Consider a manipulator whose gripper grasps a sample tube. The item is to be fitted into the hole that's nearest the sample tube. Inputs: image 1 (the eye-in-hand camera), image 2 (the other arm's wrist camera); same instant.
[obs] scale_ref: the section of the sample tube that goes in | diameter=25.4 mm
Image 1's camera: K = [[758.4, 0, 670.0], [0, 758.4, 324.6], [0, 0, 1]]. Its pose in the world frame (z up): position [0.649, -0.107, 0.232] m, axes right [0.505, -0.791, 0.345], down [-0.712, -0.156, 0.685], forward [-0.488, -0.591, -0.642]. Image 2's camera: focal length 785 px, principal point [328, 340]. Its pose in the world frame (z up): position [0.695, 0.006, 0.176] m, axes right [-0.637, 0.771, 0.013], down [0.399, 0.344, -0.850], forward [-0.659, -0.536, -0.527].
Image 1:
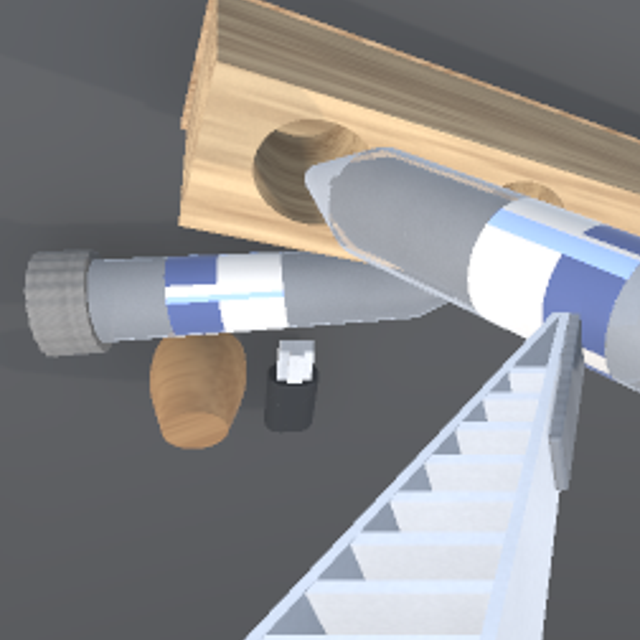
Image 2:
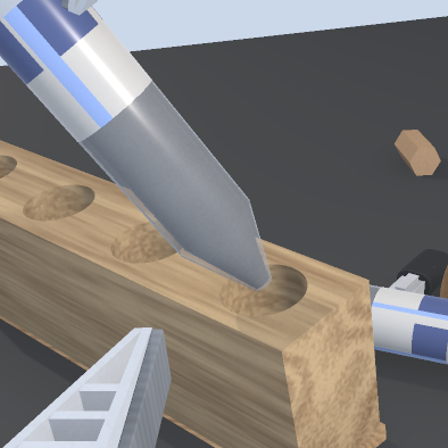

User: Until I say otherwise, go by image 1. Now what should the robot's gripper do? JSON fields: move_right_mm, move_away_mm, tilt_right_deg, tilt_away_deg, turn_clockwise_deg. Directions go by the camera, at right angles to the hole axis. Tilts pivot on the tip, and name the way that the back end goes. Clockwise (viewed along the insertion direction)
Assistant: {"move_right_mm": 0.2, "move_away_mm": -0.1, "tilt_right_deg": -30, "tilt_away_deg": 3, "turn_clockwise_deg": 0}
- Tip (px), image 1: [317, 178]
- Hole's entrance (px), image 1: [317, 174]
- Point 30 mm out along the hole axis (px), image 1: [330, 234]
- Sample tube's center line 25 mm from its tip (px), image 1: [387, 207]
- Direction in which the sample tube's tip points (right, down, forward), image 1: [-0.82, -0.34, 0.45]
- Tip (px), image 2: [263, 284]
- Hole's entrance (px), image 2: [263, 289]
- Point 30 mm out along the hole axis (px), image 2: [247, 201]
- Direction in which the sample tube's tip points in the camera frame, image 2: [0.58, 0.68, 0.45]
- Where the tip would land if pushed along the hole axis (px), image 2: [264, 288]
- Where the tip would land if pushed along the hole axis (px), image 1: [316, 174]
